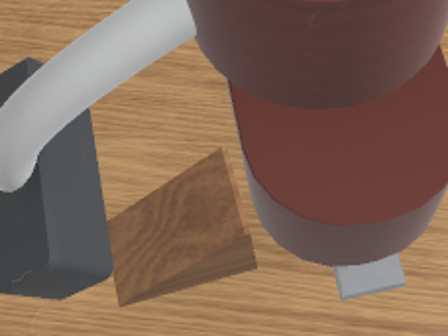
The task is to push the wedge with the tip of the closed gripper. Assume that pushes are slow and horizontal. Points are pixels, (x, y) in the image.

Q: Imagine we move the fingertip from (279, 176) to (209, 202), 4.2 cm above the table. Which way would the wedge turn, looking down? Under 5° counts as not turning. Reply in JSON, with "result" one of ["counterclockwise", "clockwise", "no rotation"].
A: {"result": "no rotation"}
